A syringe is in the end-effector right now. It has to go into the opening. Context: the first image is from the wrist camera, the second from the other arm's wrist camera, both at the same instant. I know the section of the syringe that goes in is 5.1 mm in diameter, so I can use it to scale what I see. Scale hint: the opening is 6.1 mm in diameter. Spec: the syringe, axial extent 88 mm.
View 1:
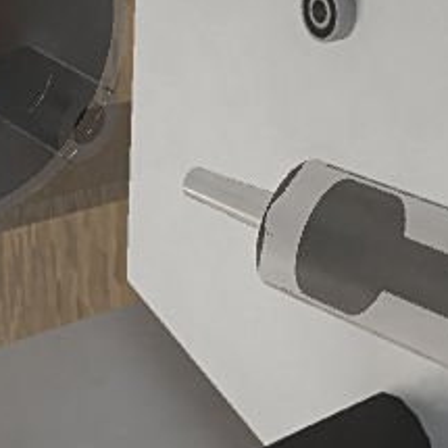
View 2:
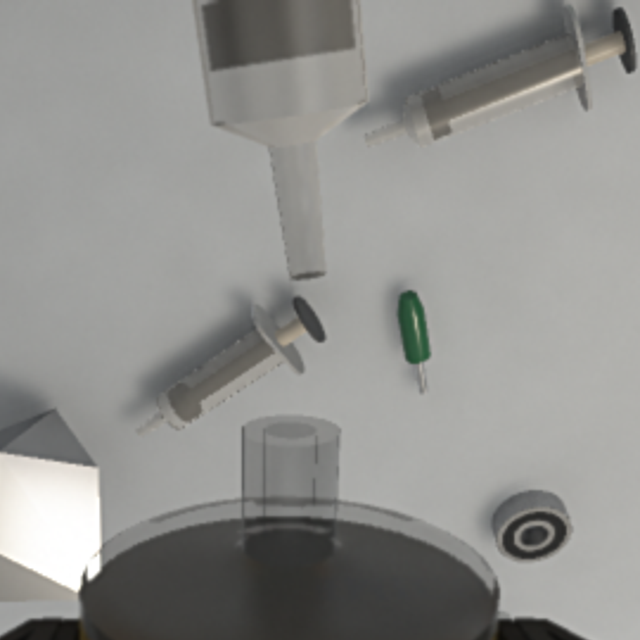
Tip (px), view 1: (193, 181)
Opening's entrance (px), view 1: (89, 124)
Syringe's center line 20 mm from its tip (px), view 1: (317, 232)
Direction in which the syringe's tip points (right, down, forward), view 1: [-0.80, -0.29, 0.53]
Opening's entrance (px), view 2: (290, 430)
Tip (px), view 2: (308, 275)
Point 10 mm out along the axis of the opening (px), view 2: (292, 344)
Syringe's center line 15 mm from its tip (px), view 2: (291, 132)
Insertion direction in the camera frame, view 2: [0.00, 0.90, 0.44]
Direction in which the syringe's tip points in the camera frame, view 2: [0.14, 0.89, 0.43]
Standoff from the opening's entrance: 17.1 mm
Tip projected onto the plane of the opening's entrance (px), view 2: (304, 422)
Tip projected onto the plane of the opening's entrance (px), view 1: (102, 129)
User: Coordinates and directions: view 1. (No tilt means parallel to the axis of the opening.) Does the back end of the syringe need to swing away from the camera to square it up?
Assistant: Yes
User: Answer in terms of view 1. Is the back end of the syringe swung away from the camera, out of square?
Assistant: No
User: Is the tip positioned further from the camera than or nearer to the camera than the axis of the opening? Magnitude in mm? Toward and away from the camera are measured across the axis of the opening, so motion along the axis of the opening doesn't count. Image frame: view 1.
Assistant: 3.2 mm further
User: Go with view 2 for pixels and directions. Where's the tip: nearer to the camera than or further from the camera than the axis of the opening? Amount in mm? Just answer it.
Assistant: 2.7 mm further
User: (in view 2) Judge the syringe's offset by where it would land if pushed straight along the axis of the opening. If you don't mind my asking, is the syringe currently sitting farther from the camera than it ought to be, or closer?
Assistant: farther
